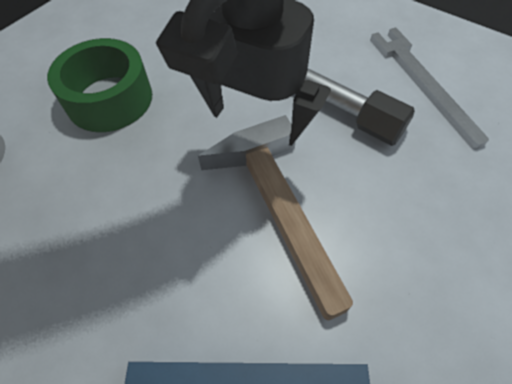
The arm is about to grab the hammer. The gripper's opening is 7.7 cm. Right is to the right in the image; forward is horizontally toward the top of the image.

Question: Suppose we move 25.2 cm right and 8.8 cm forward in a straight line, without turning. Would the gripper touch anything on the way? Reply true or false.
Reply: false
